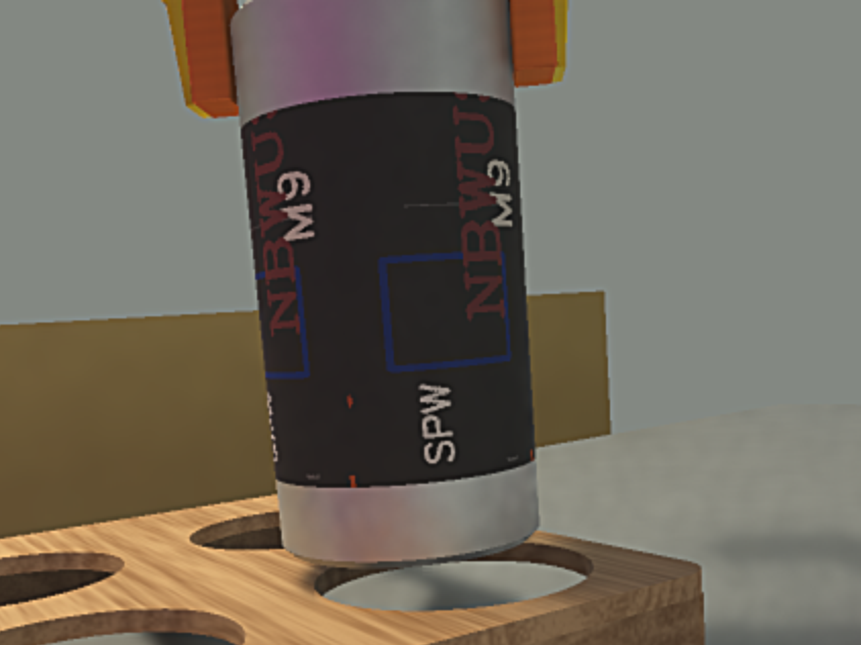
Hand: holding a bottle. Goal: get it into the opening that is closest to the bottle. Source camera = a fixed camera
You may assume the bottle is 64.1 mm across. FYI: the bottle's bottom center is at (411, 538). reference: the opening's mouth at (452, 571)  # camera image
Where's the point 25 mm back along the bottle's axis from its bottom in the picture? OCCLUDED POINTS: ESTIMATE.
(403, 439)

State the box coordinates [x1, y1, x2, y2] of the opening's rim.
[314, 541, 593, 610]

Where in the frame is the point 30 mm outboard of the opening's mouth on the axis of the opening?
(443, 450)

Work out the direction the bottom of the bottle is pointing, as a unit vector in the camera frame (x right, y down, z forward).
[0.08, 0.98, 0.16]

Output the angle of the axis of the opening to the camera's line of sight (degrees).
76

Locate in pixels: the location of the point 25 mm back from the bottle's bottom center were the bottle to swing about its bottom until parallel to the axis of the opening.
(403, 439)

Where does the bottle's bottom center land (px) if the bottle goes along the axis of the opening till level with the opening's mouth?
(413, 568)

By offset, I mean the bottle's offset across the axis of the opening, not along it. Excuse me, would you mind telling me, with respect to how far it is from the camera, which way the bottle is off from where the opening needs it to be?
Too far from the camera

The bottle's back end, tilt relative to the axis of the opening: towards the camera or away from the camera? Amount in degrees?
0 deg

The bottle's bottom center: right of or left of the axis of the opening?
Left
